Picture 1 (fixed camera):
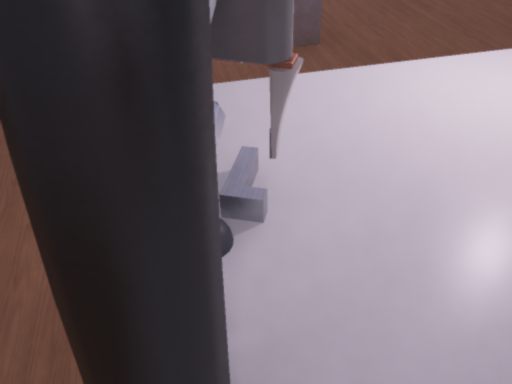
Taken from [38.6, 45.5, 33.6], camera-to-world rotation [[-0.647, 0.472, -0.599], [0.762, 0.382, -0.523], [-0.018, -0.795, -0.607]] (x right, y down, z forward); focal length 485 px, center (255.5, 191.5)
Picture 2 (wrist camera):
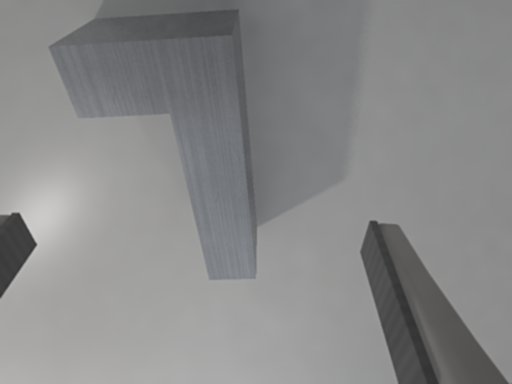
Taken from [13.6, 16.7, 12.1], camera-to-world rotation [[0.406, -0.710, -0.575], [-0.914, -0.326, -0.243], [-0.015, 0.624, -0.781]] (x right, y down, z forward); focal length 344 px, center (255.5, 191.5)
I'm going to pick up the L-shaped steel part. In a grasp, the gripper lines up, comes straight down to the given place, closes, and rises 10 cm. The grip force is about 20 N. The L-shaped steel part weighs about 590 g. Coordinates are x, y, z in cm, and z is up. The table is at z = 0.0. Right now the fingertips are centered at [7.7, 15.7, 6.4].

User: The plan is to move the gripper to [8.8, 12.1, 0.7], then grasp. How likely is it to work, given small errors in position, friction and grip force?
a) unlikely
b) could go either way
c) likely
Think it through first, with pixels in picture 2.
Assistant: Open fingertips: [216, 131] and [426, 135]
Their height above the table: 0.7 cm
Way in: a finger hits the L-shaped steel part at [206, 178].
Answer: a

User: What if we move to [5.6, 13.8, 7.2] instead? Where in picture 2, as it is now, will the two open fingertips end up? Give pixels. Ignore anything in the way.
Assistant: [91, 324] and [385, 331]
